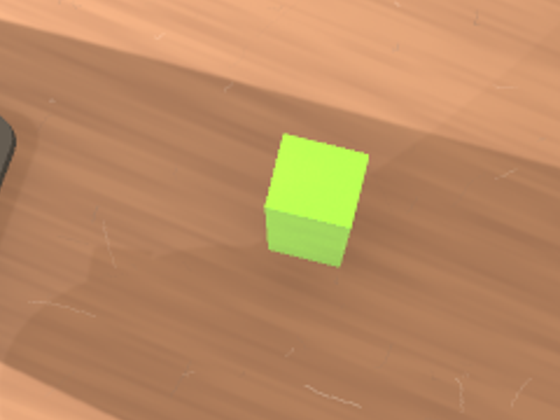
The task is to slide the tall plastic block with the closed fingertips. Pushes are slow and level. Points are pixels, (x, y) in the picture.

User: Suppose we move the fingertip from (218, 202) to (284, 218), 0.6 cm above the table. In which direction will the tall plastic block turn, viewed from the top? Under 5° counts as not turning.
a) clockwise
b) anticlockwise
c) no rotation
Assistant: c
